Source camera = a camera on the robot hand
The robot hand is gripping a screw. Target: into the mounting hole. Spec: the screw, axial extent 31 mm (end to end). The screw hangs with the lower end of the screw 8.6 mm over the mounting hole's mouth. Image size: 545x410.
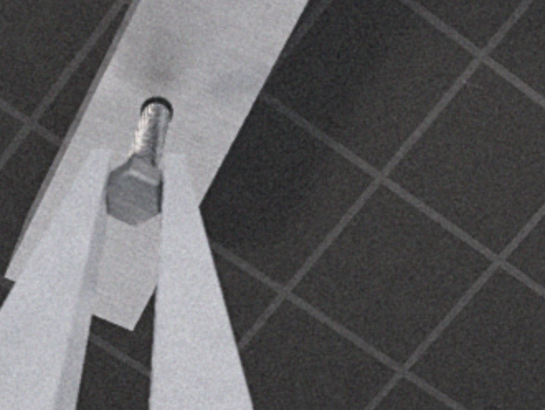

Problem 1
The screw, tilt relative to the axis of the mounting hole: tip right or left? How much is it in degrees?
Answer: right, 4.1 deg

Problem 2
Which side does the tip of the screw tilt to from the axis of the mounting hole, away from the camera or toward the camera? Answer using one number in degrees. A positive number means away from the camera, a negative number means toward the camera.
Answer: -0.4

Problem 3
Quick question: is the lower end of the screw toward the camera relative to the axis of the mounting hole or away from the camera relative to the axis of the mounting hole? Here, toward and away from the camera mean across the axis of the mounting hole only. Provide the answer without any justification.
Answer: toward

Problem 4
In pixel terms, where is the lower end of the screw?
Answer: [156, 116]

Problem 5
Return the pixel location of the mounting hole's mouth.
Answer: [156, 112]

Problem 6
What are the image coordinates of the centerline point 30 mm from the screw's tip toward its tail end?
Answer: [133, 198]

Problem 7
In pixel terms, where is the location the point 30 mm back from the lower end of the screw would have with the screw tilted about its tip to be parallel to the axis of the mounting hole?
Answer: [148, 198]

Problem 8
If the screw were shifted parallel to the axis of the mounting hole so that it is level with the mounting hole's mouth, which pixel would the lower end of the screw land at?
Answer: [157, 98]
